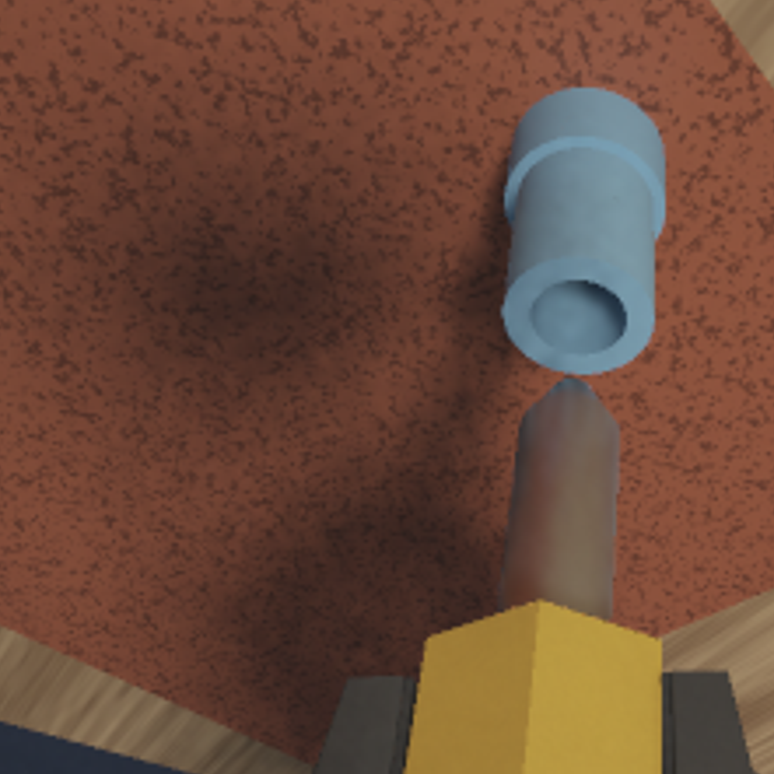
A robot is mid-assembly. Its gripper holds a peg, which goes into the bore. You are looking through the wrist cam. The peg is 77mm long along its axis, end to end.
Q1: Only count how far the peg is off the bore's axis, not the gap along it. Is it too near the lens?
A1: No
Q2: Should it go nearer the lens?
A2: Yes
